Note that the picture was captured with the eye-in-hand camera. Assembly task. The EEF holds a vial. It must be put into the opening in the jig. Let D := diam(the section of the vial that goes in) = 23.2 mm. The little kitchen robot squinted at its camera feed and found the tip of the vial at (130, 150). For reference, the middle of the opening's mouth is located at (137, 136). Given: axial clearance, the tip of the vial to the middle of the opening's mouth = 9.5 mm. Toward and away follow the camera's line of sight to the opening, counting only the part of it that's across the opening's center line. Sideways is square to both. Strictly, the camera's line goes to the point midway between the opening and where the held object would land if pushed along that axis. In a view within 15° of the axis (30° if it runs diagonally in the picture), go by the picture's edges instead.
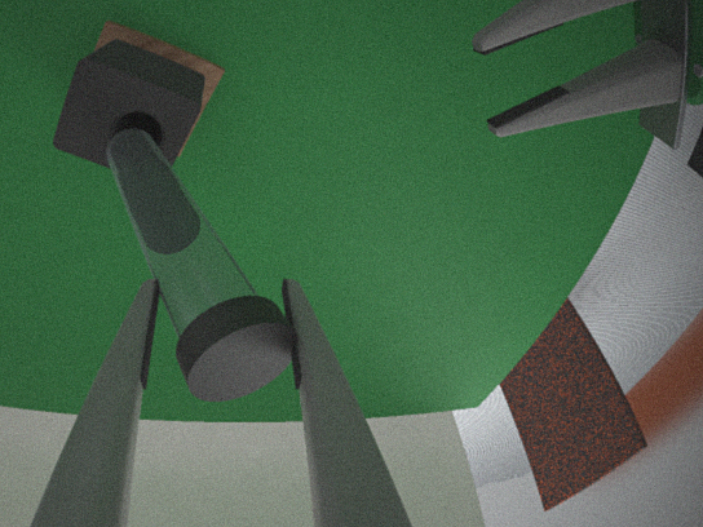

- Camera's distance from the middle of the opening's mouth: 19.9 cm
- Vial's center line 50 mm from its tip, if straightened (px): (105, 206)
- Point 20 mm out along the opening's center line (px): (129, 152)
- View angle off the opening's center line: 24 degrees
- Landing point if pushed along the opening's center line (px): (134, 143)
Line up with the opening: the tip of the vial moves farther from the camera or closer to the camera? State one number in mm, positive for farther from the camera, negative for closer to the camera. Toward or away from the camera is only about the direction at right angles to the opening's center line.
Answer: -4
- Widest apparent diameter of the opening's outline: 49 px
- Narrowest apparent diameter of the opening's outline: 45 px
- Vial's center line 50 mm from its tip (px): (156, 199)
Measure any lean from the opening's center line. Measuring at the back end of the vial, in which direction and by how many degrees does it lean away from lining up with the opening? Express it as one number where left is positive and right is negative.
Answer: -19°
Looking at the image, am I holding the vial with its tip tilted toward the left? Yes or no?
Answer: Yes
